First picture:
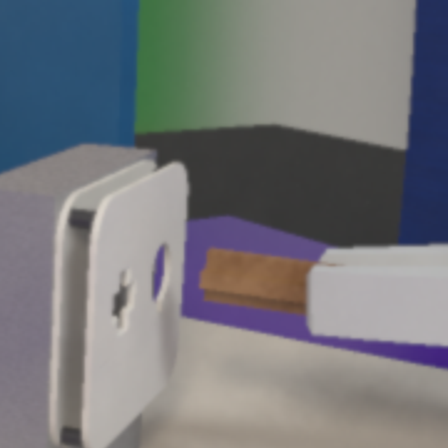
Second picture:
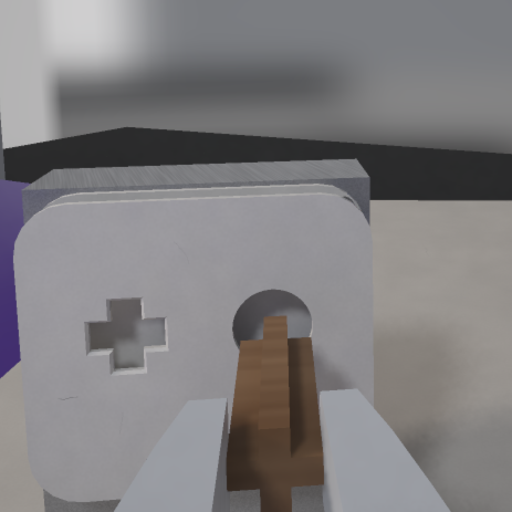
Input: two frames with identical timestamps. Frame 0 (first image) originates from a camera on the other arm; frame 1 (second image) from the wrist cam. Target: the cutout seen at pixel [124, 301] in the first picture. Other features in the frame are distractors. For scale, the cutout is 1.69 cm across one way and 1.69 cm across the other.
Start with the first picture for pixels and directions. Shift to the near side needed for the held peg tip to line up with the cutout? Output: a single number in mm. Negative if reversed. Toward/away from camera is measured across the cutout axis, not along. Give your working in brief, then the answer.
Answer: The first picture: tip at (207, 274), cutout at (124, 301)
The second picture: tip at (276, 349), cutout at (126, 336)
Let g be the gap along the axis, d the offset away from the first picture's camera, and s the offset downward in the first picture
s ≈ -10.8 mm
In the first picture it looks 23.1 mm out along the axis: 0.95 g + 0.31 d + 0.01 s = 23.1
In the second picture it looks 29.7 mm across the axis (right is positive): 0.99 d + 0.16 s = 29.7
Solving: g = 14.1 mm, d = 31.7 mm
So: 31.7

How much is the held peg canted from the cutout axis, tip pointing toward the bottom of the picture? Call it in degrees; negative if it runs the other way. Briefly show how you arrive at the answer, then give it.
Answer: Tip at (207, 274)
30 mm back along its center line: (306, 288)
If it were straight, that would be at (307, 286)
The difference has a component of 1.3 px toward the bottom of the picture
At about 3.51 px/mm, that's 1.3 / 3.51 = 0.4 mm
Its tail end leans asin(0.4 / 30) = 1° that way, so its tip points toward the top of the picture
So: -1
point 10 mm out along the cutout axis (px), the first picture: (159, 306)
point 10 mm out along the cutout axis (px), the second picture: (117, 357)
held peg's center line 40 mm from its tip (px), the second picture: (275, 473)
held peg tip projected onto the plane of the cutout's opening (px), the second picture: (275, 321)
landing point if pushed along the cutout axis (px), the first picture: (162, 268)

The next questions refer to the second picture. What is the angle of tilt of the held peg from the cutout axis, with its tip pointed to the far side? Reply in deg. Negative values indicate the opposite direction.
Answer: -1

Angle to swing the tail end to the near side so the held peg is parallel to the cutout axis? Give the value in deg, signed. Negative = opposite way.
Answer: 1

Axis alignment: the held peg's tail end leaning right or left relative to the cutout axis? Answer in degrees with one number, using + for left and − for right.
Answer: 1
